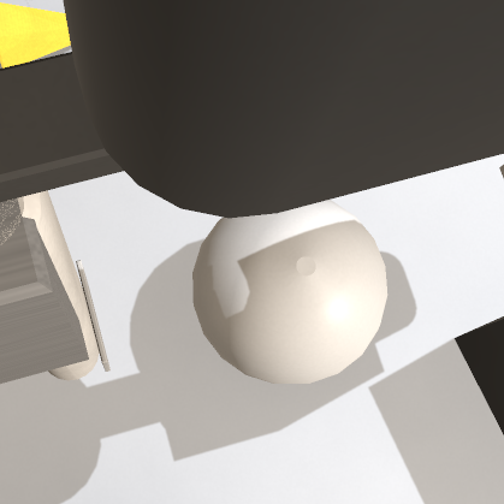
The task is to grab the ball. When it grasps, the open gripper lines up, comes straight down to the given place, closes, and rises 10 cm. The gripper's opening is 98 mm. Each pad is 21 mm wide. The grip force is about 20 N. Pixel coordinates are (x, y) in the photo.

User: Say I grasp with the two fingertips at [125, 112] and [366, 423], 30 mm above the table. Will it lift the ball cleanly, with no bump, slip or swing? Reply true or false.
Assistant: true
